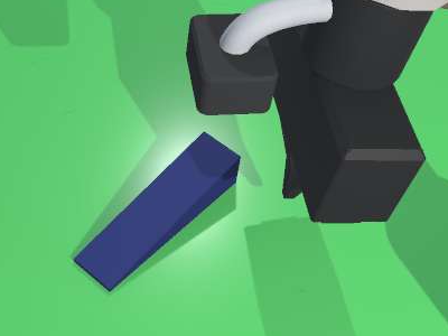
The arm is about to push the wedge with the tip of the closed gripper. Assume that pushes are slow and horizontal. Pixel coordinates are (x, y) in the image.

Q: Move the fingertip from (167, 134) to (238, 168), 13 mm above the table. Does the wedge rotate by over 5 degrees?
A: Yes.
